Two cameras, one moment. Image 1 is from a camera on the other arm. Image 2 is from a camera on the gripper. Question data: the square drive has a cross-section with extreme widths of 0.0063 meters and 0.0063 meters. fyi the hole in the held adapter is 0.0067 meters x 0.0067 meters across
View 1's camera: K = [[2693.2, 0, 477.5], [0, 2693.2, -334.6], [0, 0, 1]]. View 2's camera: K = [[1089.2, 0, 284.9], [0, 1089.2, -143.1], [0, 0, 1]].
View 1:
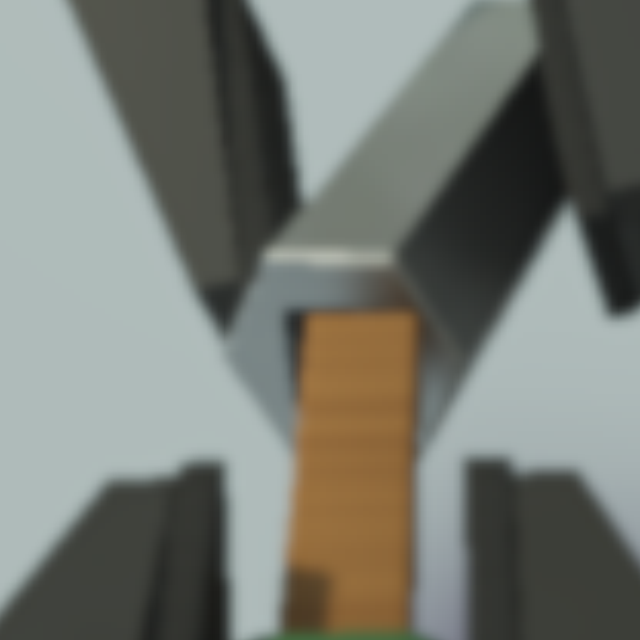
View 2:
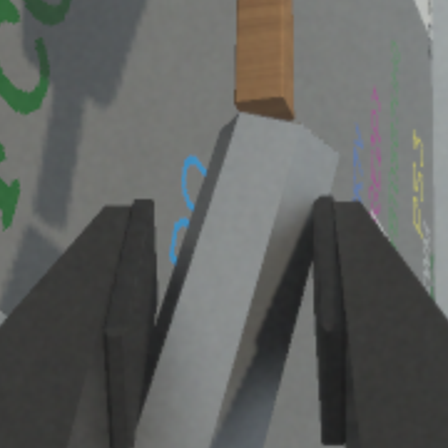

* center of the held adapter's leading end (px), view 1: (341, 361)
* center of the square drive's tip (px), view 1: (364, 363)
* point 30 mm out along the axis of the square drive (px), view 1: (377, 148)
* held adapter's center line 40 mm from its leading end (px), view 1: (518, 104)
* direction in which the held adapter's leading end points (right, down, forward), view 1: [-0.28, 0.23, -0.93]
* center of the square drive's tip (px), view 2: (264, 111)
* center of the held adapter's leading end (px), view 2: (279, 140)
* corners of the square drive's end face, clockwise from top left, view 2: (233, 102), (283, 95), (295, 120), (246, 126)
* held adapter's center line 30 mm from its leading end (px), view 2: (203, 396)
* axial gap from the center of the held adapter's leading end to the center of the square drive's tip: 3 mm
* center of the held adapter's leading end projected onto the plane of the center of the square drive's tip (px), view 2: (279, 116)
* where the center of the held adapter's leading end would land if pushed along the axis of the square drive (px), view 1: (339, 389)
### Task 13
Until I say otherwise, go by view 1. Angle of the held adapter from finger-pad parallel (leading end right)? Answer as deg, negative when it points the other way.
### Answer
-17
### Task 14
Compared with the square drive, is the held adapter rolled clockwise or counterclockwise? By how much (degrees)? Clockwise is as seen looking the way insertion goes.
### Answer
clockwise, 6 degrees
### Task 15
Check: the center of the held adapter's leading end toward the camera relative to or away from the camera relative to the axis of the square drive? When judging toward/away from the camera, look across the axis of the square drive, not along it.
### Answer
away
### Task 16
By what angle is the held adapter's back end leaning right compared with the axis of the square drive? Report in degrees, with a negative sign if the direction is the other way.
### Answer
17
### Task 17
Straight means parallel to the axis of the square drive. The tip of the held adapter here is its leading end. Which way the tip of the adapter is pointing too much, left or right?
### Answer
It points too much to the left.
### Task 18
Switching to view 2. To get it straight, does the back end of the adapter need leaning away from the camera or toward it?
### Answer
Toward the camera
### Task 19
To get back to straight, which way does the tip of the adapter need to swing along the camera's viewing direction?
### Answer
Away from the camera
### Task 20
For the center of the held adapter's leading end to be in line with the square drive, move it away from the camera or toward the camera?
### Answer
toward
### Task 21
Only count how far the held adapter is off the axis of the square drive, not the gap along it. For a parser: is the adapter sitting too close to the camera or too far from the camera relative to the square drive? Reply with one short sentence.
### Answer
It is too far from the camera.
